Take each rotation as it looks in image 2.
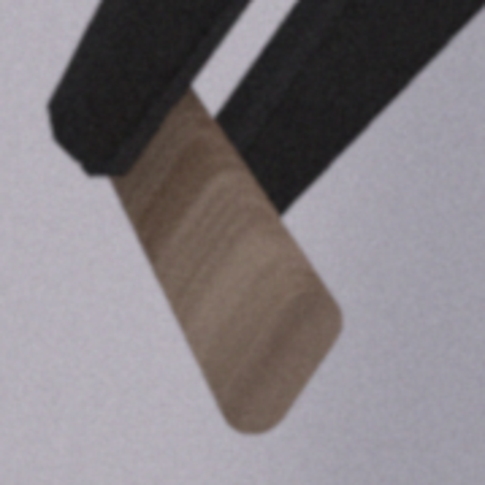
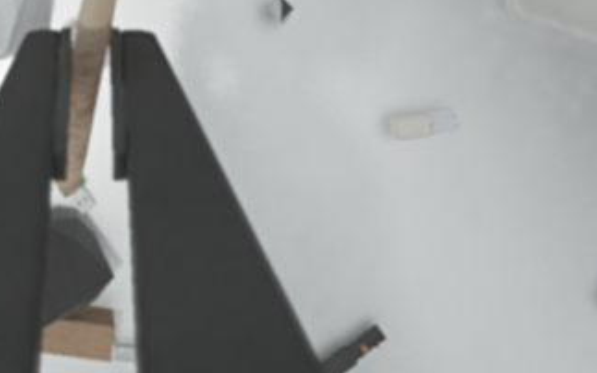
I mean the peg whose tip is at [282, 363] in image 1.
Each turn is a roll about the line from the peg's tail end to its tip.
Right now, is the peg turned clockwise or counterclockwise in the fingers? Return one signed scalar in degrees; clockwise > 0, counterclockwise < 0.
14
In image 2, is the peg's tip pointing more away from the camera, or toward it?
away
